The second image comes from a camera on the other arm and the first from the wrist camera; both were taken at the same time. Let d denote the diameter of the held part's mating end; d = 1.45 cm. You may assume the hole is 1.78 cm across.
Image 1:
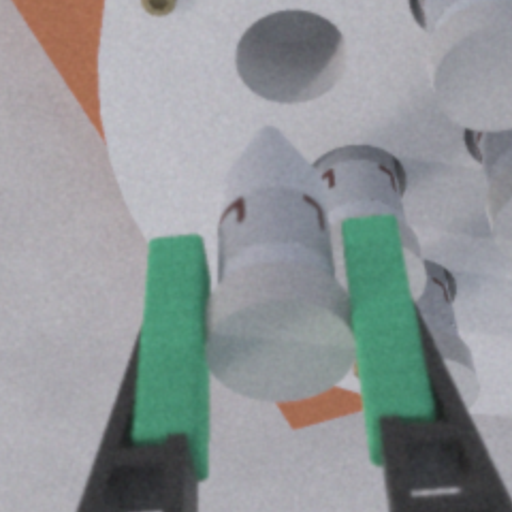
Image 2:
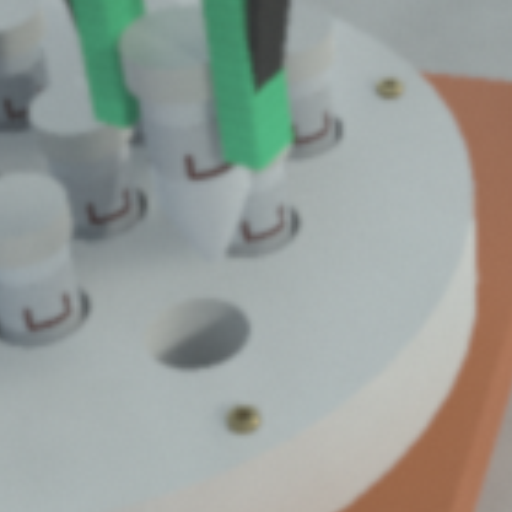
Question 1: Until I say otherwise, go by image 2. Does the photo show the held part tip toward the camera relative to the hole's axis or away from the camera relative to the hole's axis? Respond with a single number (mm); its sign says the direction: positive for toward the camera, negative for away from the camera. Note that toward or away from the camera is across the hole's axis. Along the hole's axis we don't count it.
+2

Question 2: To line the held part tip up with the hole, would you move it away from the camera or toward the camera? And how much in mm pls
away, 2 mm

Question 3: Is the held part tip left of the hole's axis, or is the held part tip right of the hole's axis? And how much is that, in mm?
right, 5 mm
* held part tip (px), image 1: (268, 135)
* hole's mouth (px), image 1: (291, 58)
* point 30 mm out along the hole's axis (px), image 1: (302, 180)
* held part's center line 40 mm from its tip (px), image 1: (280, 345)
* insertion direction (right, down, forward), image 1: [0.00, -0.59, 0.81]
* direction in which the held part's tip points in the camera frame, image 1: [0.00, -0.59, 0.81]
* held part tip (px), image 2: (213, 255)
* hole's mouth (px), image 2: (197, 333)
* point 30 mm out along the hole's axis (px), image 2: (172, 188)
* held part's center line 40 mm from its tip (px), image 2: (180, 42)
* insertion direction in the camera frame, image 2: [0.11, 0.72, 0.68]
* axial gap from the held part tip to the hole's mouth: 17 mm
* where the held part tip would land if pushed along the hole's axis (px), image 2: (225, 335)
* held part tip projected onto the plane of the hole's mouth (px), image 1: (264, 70)

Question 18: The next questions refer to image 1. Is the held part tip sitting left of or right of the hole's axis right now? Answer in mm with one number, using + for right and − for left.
-4

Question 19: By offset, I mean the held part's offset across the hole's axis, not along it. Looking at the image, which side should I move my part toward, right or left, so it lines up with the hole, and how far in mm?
Right, 4 mm

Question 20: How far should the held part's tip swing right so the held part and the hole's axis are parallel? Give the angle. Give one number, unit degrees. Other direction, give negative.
0

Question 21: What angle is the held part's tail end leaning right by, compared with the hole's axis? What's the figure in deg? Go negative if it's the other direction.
0
